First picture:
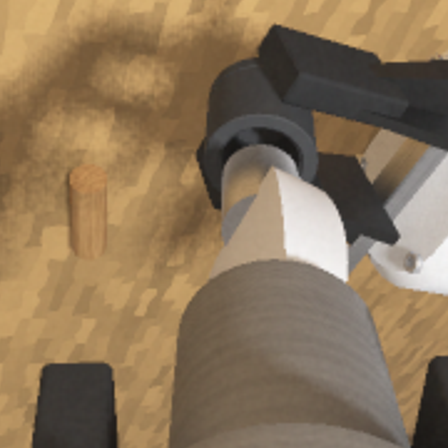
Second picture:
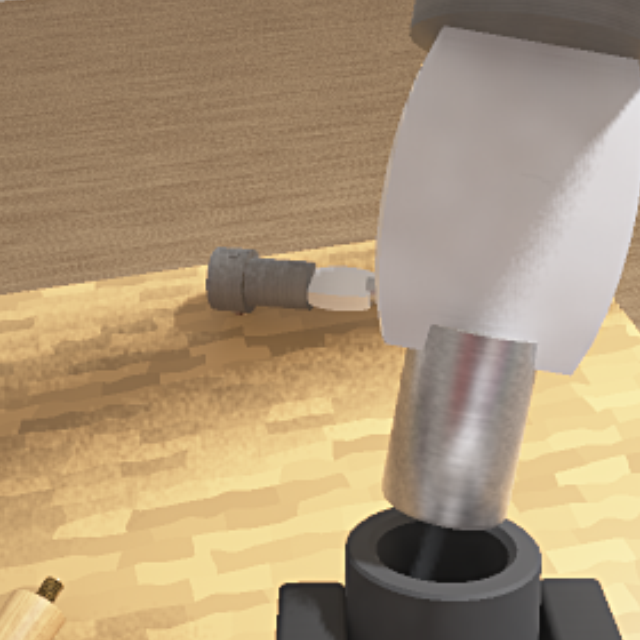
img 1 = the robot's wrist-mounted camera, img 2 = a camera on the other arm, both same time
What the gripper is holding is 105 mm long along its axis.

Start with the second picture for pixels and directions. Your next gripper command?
Swing the held component's back end 10 degrees left and 5 degrees toward the camera, pivoting on its tip. Then slide it straight in.
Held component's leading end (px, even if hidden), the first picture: (260, 178)
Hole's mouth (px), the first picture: (260, 163)
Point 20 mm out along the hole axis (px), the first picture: (261, 229)
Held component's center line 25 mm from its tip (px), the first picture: (266, 244)
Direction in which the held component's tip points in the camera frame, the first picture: [0.10, -0.33, 0.94]
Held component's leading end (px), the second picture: (442, 503)
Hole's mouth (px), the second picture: (441, 543)
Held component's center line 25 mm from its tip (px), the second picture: (483, 291)
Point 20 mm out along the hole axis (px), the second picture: (443, 377)
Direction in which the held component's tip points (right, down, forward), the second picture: [-0.17, 0.98, 0.12]
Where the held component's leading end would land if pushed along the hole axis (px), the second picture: (441, 543)
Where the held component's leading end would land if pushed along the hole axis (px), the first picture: (259, 163)
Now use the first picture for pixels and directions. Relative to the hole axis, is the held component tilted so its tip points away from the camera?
Yes
